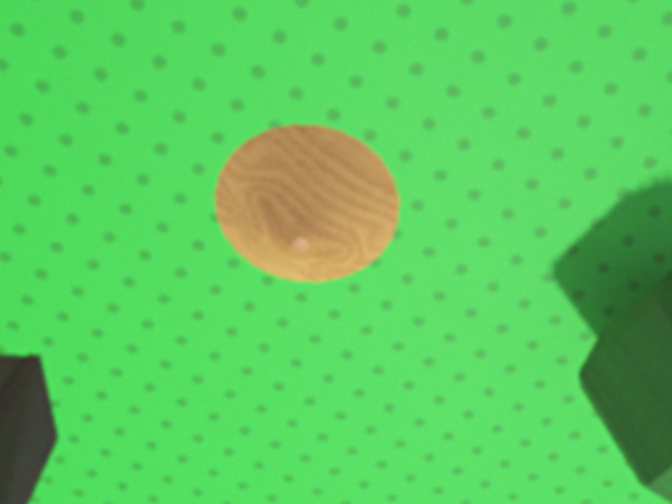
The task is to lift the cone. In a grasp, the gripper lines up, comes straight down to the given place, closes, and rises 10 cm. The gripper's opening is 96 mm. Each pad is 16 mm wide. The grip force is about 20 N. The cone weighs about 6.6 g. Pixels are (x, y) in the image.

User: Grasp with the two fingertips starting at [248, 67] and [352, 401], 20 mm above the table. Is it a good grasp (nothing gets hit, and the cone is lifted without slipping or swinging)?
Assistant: No
